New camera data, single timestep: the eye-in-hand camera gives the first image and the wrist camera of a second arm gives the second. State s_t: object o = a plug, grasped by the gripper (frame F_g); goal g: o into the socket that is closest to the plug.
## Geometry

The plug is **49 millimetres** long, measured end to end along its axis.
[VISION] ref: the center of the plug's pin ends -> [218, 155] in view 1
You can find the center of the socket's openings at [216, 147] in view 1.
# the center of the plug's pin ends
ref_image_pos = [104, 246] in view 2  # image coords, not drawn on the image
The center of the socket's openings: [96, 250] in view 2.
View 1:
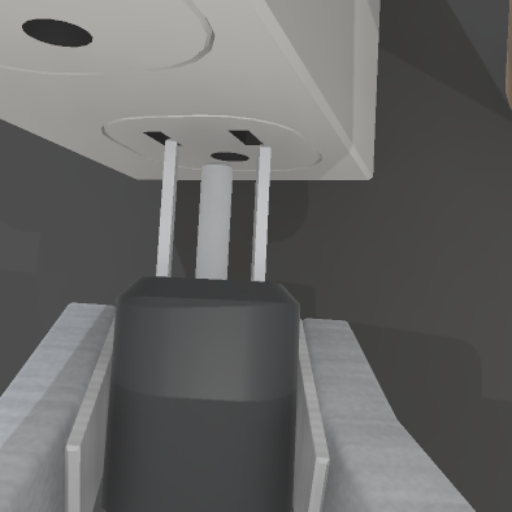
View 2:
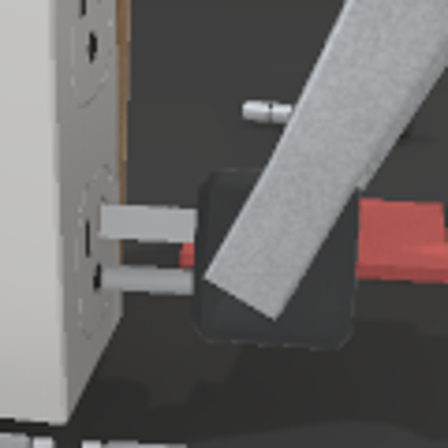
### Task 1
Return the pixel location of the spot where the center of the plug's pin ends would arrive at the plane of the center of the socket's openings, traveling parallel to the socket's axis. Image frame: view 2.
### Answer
[97, 246]
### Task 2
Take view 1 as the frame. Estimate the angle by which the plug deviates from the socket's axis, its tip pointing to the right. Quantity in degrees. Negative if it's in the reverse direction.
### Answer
-1
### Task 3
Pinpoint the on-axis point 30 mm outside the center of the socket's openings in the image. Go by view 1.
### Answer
[201, 352]
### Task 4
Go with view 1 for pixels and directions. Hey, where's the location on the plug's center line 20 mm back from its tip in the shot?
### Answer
[210, 292]
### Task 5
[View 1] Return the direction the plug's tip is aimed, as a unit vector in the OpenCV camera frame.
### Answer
[0.04, -0.99, 0.15]
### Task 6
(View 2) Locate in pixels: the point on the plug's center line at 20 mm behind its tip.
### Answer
[206, 253]
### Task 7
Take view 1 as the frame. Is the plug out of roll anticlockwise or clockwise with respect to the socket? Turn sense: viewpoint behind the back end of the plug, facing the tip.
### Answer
clockwise
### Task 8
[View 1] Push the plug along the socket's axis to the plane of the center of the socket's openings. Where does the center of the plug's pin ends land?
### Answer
[218, 146]
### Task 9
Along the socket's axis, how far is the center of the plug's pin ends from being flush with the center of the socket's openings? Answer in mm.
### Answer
1 mm
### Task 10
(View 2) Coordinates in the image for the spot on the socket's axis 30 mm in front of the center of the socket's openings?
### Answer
[249, 262]
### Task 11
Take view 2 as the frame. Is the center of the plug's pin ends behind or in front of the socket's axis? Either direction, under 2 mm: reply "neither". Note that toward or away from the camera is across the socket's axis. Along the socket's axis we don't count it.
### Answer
neither
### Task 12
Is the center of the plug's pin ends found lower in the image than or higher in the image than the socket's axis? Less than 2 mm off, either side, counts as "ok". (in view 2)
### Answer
ok
